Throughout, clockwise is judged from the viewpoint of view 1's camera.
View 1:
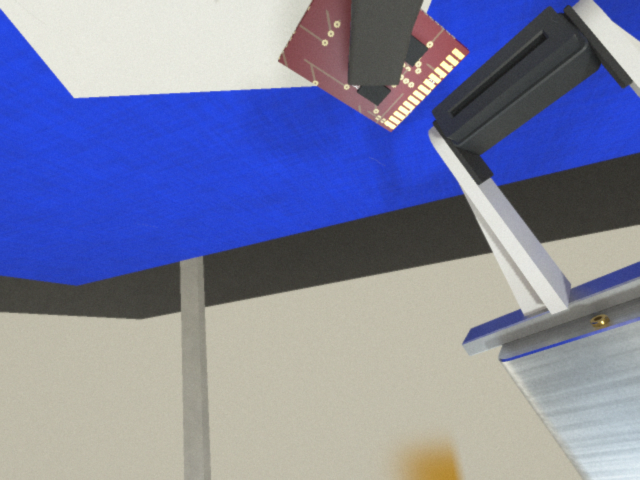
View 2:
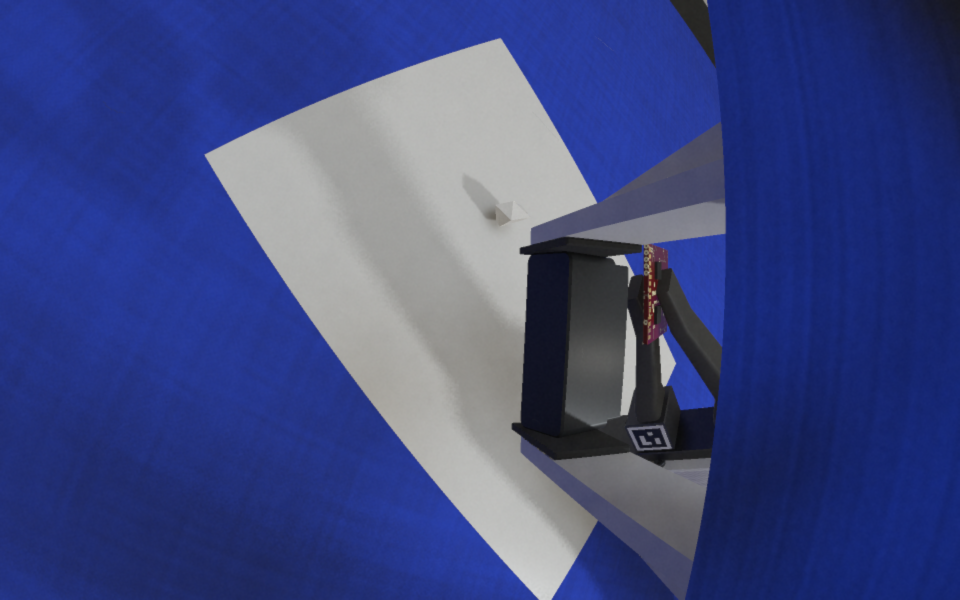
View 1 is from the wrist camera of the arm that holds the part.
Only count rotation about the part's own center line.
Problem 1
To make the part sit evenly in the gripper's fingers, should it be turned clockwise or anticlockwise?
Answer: clockwise
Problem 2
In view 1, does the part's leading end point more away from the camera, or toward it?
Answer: away
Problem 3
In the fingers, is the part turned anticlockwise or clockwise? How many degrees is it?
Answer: anticlockwise, 11°
